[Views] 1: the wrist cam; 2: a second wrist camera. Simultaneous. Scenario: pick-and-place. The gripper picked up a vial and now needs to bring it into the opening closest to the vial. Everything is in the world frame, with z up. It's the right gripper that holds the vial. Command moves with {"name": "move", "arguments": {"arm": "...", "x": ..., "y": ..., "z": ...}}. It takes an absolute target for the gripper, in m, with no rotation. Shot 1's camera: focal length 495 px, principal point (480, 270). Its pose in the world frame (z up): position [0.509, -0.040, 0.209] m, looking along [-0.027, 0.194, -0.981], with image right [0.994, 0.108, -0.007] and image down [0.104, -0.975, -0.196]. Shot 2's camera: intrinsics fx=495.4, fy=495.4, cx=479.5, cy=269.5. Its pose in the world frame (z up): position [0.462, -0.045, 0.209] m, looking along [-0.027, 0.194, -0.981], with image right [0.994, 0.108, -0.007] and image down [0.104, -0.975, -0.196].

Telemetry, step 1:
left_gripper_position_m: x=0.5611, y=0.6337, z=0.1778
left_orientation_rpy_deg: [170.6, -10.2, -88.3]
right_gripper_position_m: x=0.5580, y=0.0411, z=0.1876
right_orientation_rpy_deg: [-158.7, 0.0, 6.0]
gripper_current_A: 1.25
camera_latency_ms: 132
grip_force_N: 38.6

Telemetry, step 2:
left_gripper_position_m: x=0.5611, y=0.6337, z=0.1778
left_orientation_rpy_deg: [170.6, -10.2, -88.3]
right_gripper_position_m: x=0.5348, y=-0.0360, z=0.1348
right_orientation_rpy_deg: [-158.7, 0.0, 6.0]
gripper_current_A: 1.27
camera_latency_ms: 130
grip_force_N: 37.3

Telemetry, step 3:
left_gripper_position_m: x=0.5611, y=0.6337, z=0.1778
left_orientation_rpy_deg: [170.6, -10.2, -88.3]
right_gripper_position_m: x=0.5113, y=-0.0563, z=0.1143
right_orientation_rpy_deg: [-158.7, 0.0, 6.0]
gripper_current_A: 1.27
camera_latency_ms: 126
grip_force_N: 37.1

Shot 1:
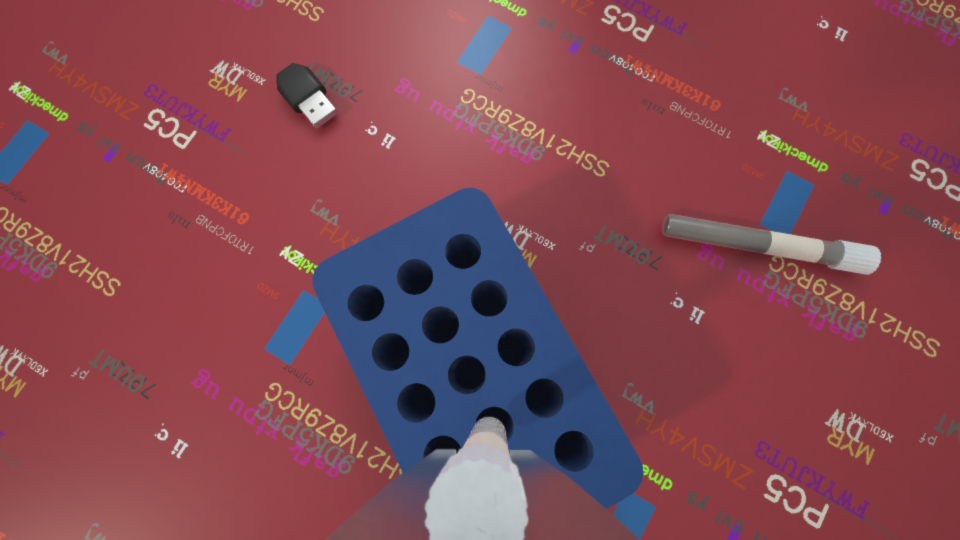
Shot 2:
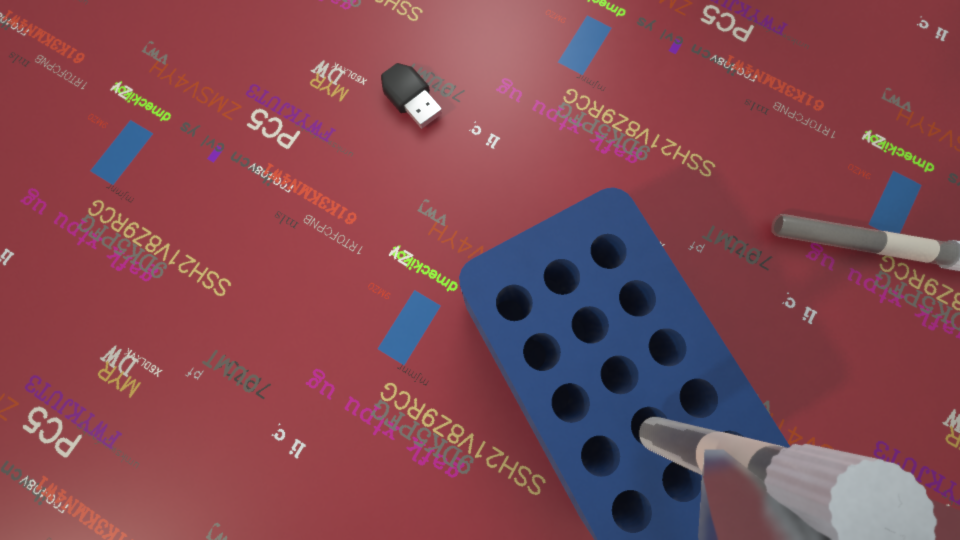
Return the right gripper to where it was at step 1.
{"name": "move", "arguments": {"arm": "right", "x": 0.5580, "y": 0.0411, "z": 0.1876}}

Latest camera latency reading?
126 ms

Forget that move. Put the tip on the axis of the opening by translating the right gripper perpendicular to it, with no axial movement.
{"name": "move", "arguments": {"arm": "right", "x": 0.5129, "y": -0.0551, "z": 0.1143}}
